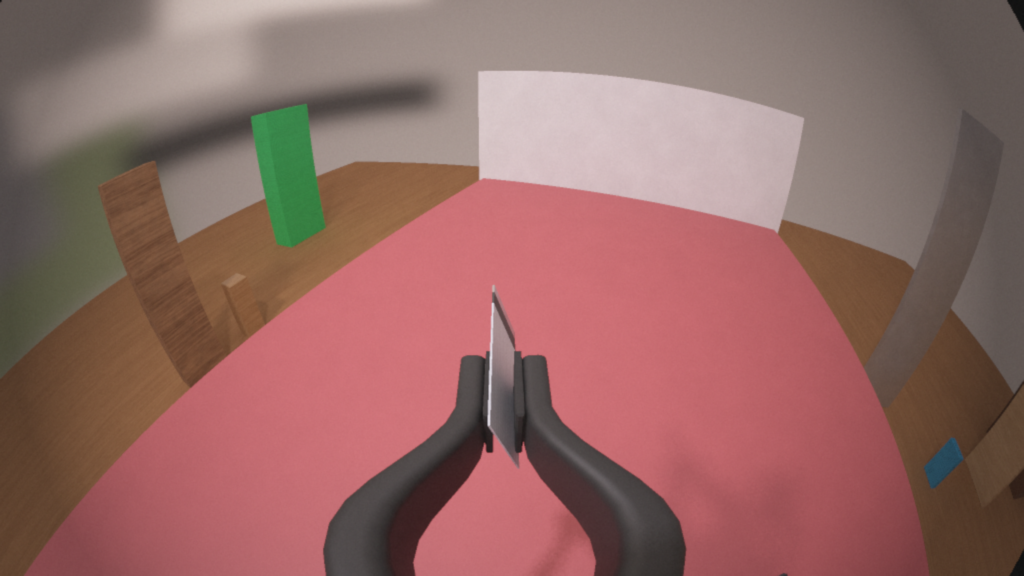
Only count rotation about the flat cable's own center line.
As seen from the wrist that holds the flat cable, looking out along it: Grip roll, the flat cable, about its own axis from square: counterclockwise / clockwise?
Counterclockwise
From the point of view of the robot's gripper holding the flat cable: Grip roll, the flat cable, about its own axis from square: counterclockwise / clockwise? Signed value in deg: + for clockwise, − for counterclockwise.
-19
